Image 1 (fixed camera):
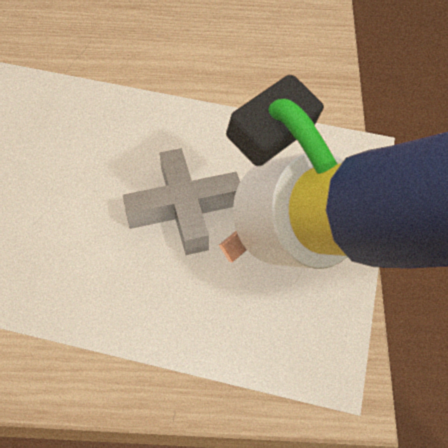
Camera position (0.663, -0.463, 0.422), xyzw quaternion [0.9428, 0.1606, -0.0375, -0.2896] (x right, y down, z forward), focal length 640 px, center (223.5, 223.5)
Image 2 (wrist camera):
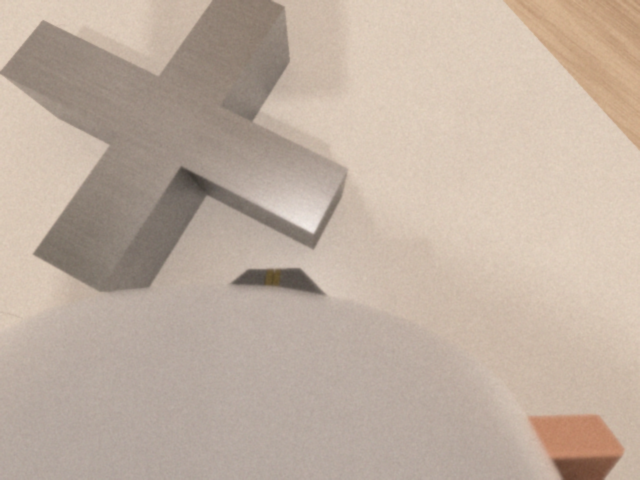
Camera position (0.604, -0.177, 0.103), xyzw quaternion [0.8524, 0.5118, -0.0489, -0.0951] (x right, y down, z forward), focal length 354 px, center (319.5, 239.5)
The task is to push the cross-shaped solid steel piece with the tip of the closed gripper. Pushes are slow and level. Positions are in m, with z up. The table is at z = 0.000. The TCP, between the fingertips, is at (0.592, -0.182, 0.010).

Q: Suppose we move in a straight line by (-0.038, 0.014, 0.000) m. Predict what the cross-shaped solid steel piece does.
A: It slides, and turns counterclockwise by about 25° (seen from above).
